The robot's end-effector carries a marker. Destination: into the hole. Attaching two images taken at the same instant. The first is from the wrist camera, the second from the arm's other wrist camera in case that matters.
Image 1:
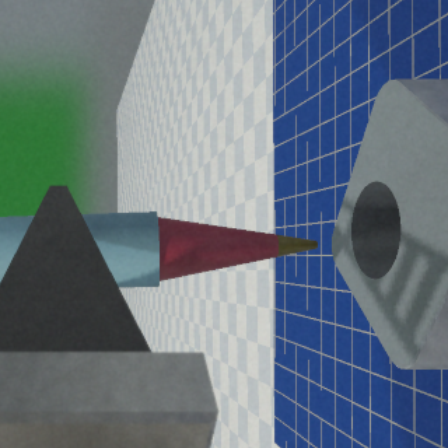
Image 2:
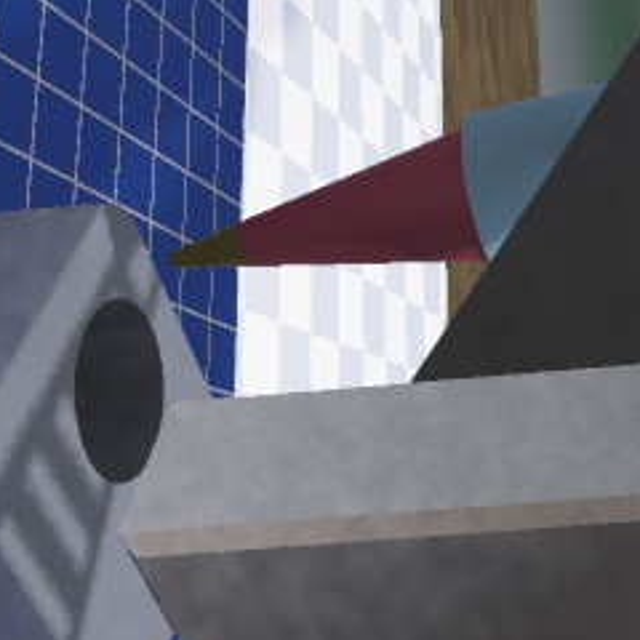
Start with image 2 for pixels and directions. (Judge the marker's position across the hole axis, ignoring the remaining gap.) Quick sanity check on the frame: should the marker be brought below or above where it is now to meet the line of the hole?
Below
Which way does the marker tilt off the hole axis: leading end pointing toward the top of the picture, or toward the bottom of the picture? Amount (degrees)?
7° down
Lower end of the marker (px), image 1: (316, 244)
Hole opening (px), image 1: (374, 230)
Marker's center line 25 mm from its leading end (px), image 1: (205, 247)
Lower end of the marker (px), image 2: (172, 259)
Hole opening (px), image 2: (122, 389)
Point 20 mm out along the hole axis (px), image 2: (297, 375)
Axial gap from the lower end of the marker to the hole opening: 6.4 mm
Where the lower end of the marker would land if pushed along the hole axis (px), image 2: (117, 264)
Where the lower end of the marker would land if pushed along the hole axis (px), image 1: (344, 244)
